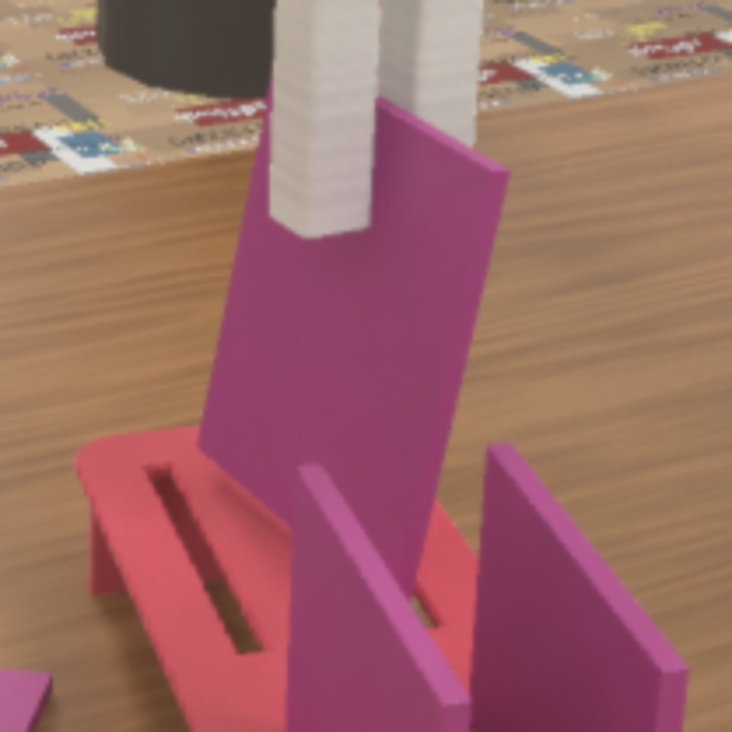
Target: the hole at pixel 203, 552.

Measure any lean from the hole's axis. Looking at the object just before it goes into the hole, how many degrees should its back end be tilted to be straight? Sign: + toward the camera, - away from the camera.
+5°

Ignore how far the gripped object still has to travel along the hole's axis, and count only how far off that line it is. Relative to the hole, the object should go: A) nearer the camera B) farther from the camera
A

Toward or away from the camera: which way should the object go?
Toward the camera

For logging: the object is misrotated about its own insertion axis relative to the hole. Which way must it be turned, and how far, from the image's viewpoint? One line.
clockwise 15 degrees

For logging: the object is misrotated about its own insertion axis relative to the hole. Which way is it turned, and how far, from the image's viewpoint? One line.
counterclockwise 15 degrees

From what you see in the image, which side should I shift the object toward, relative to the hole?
The left

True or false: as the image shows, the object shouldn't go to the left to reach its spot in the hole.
False

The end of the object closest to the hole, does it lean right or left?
It leans left.

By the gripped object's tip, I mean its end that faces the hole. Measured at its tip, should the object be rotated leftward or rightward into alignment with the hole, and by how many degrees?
Rightward, 9°
